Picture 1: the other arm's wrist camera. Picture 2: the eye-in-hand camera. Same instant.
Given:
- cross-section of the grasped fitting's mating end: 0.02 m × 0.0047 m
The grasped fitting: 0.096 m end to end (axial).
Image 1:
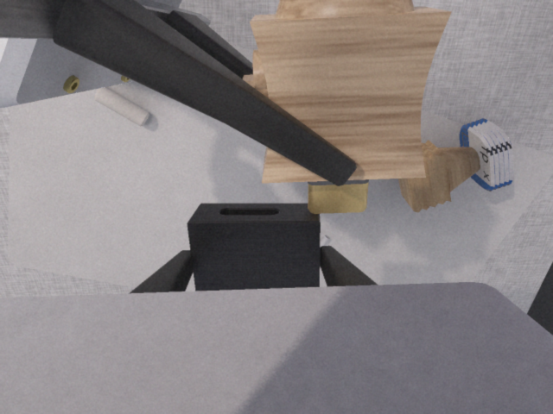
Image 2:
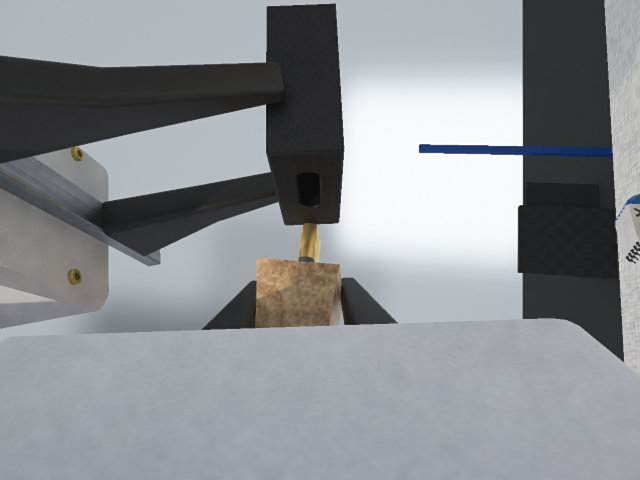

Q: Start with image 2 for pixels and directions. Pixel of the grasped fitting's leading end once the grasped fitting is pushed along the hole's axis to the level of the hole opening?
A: x=312, y=231
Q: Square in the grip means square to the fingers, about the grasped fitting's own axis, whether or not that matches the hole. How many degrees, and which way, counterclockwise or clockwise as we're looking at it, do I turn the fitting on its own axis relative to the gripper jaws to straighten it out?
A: 4 degrees clockwise
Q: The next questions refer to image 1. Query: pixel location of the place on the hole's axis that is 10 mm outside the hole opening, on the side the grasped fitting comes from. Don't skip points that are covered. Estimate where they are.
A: x=247, y=184
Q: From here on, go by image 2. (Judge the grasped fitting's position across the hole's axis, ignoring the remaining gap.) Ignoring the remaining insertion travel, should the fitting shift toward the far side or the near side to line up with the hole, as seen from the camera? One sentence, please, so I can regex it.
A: It should shift toward the near side.
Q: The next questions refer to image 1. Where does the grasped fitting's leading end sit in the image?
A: x=337, y=209
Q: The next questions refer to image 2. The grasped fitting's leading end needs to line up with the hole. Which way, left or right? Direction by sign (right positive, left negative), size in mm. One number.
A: -0.5
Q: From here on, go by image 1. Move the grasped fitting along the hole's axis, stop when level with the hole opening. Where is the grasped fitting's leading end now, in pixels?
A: x=337, y=211
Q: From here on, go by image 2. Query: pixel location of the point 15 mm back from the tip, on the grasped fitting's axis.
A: x=307, y=278
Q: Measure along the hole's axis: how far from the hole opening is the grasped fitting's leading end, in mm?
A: 0.7 mm
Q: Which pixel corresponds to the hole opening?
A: x=309, y=191
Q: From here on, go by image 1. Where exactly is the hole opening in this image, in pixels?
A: x=249, y=211
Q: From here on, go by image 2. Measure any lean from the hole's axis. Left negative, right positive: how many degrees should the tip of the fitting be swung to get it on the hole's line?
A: -8°
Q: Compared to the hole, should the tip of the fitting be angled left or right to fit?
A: Left.
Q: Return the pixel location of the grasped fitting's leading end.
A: x=312, y=233
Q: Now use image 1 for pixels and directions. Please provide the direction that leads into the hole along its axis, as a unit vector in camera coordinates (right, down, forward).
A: [0.03, 0.93, 0.38]
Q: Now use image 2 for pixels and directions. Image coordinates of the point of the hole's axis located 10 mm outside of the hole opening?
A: x=310, y=227
